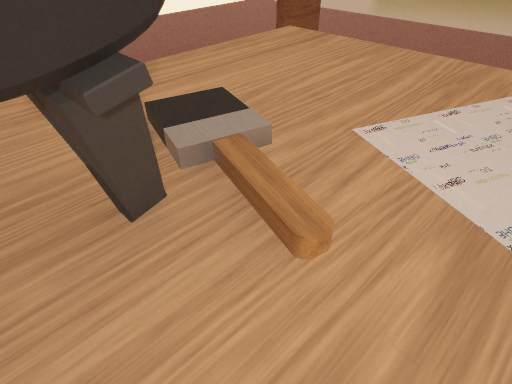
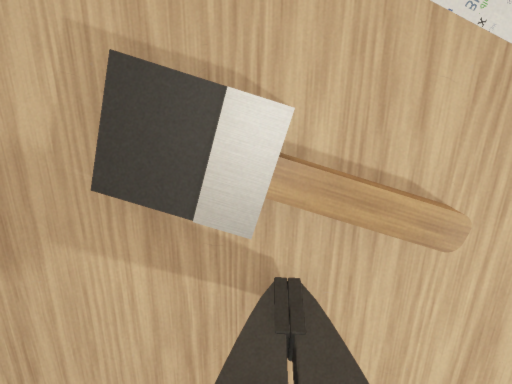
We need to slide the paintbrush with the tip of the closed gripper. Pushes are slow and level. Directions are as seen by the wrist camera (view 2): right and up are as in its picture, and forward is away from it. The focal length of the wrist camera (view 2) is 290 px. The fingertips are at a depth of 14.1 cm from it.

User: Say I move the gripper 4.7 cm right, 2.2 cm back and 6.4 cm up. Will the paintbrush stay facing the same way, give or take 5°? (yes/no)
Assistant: no

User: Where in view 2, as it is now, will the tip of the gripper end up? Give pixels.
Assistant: [405, 153]
